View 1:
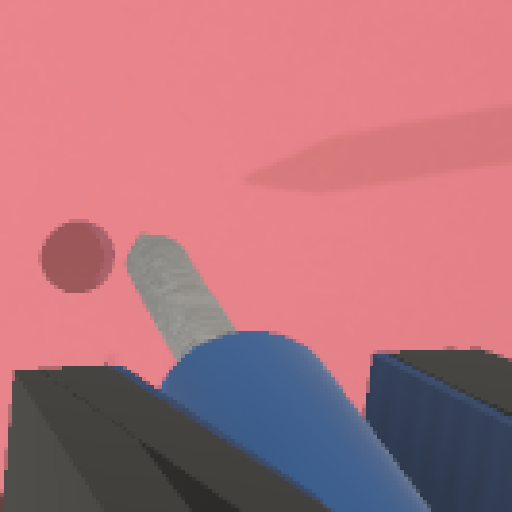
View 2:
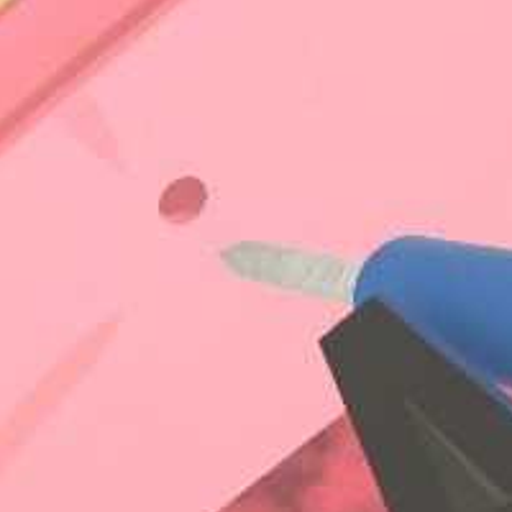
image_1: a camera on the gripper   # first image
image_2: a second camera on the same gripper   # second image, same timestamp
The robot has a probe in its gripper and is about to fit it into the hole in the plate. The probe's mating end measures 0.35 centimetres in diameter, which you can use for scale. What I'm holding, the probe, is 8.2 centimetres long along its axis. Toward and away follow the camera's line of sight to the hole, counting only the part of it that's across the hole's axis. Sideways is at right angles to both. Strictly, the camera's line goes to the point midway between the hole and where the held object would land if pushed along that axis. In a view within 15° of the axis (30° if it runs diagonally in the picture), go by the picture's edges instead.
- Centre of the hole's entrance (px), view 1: [77, 257]
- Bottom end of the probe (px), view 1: [140, 237]
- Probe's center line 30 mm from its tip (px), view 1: [241, 404]
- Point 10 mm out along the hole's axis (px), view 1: [131, 255]
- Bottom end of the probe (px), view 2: [220, 253]
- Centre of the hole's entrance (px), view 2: [182, 201]
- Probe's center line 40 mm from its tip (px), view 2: [490, 313]
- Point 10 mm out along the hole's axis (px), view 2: [237, 245]
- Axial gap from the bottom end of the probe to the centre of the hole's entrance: 7.9 mm
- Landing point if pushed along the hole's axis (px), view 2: [178, 218]
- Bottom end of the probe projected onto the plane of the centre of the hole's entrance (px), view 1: [97, 239]
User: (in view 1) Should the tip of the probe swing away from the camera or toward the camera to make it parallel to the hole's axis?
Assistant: Toward
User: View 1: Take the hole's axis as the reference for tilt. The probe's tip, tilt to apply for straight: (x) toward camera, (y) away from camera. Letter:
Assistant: x
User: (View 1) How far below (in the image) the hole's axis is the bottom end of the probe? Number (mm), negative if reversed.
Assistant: -1.2
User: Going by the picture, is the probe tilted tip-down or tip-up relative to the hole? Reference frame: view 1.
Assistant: tip-up
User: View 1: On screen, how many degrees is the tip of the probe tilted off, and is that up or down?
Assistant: 18°, up
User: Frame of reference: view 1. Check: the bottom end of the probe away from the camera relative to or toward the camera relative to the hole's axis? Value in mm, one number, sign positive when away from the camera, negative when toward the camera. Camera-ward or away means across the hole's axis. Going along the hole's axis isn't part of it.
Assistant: +1.4
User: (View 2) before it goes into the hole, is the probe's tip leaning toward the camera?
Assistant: no
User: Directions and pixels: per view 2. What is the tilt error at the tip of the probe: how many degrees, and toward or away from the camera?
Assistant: 17° away from the camera
